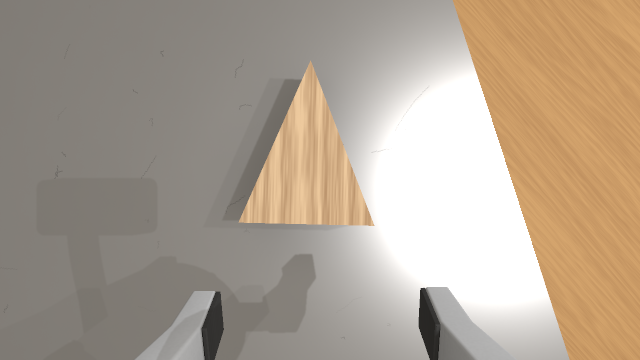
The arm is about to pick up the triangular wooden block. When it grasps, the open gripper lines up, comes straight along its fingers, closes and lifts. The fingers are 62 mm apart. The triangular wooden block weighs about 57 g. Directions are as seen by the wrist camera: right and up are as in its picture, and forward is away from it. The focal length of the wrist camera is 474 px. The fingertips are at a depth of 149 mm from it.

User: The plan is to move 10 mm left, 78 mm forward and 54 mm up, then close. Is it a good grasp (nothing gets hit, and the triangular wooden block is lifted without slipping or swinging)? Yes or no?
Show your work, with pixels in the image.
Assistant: Open fingertips: (235, 152) and (364, 150)
Their height above the table: 34 mm
Way in: clear.
The fingers overlap it by 6 mm from their tips.
Width at the pads: 42 mm
Once gripped, the pads press on it about 25° from head-on.
Weight: about 57 g
Center of mass: (308, 171)
The pads can hold that.
Answer: Yes

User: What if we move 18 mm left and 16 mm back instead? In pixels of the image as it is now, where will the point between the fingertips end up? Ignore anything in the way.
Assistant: (255, 324)

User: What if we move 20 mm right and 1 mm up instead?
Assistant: (382, 304)

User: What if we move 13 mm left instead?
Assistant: (280, 308)

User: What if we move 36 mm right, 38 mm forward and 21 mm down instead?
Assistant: (411, 335)

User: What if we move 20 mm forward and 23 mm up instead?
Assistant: (320, 229)

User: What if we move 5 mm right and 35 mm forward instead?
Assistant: (333, 283)

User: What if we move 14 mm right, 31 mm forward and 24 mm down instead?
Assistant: (356, 350)
